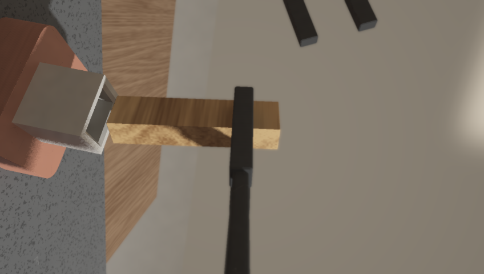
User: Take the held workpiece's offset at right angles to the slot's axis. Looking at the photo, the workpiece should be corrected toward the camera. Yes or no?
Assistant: Yes

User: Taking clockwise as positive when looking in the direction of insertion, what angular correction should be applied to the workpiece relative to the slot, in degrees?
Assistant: -23°

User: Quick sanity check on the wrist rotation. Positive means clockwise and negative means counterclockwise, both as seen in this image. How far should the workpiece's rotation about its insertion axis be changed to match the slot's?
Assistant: -23°

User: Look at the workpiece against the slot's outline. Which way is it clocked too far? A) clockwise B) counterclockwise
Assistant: A

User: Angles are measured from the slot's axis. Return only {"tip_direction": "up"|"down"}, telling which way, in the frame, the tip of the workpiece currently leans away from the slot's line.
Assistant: {"tip_direction": "down"}

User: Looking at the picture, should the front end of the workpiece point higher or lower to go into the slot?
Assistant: higher

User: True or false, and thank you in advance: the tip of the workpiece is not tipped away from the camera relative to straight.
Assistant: True

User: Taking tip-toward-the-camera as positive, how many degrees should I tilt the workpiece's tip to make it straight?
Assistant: -3 degrees
